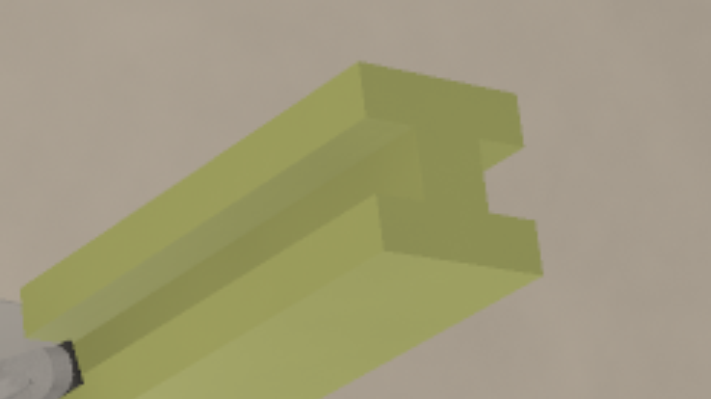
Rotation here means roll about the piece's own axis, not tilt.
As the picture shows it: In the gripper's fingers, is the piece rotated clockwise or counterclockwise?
Clockwise

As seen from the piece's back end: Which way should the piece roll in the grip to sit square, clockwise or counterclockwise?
Clockwise
